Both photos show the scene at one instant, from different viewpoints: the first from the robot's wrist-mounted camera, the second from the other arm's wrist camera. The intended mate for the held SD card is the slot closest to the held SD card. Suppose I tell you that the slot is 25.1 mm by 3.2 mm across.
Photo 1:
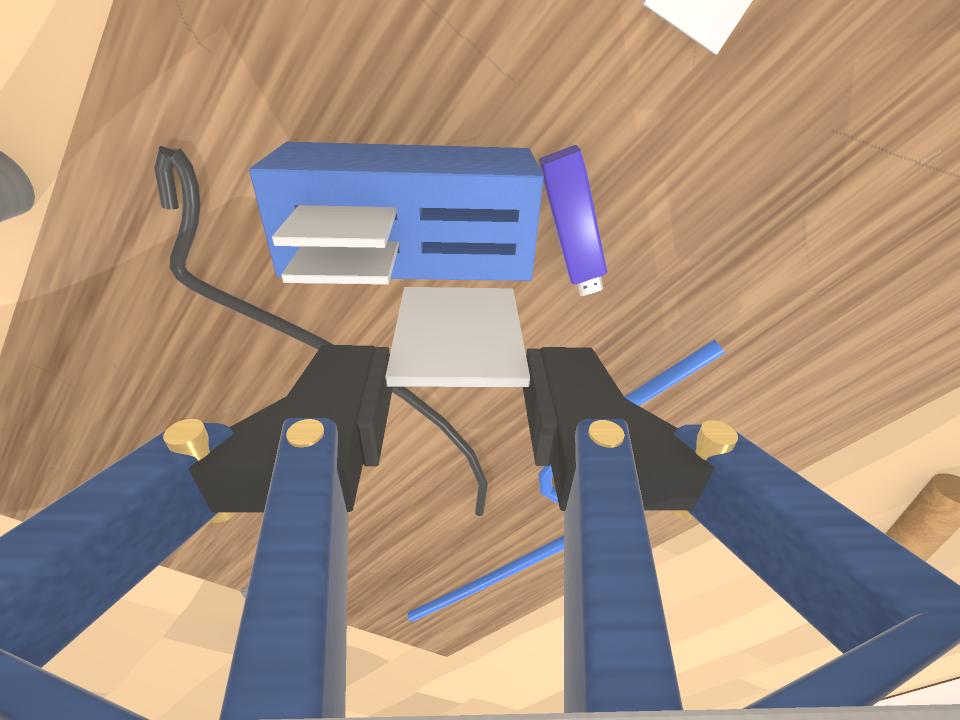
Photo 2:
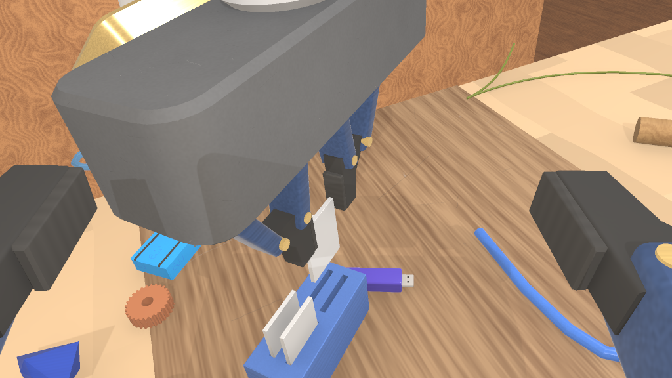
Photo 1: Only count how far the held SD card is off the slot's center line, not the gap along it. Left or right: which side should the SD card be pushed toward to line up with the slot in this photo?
right
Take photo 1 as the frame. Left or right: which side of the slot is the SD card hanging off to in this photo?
left
